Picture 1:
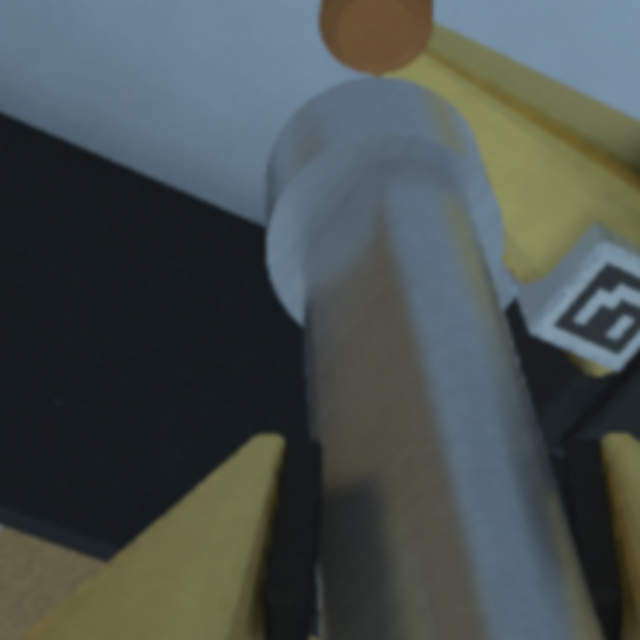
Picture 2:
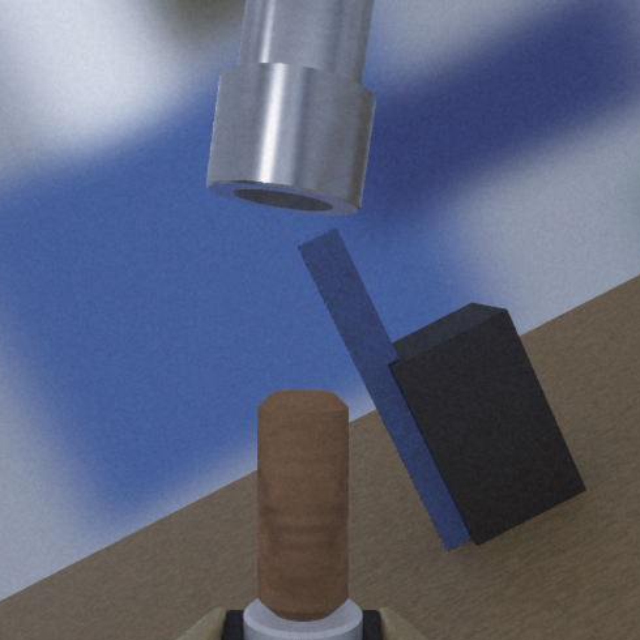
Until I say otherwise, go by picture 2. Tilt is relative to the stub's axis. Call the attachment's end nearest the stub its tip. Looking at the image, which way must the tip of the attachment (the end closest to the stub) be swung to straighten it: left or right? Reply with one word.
right

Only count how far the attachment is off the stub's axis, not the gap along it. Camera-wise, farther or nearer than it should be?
Nearer

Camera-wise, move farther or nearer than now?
Farther

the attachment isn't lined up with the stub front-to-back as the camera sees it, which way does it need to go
back, away from the camera

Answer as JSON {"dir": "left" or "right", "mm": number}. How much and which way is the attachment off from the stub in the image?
{"dir": "left", "mm": 2.6}

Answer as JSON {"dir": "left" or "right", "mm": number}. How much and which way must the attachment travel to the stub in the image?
{"dir": "right", "mm": 2.6}

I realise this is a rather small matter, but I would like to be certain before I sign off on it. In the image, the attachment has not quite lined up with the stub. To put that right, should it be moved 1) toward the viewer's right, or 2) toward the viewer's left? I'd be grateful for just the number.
1
